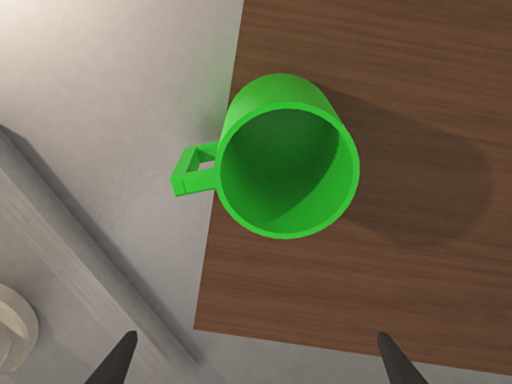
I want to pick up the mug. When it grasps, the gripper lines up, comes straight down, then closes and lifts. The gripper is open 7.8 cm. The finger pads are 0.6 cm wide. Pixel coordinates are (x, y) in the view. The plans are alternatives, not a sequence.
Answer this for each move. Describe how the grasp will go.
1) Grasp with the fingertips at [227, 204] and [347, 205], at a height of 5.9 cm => It slips out as the fingers close.
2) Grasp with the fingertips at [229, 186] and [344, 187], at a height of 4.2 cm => It slips out as the fingers close.
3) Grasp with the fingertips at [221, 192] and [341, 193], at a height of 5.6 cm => It slips out as the fingers close.
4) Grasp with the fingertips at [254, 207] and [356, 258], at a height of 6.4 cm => A finger hits the mug on the way in.
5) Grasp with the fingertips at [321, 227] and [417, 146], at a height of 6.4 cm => The fingers miss it, and close on air.
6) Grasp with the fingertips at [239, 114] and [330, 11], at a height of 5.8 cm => A finger hits the mug on the way in.
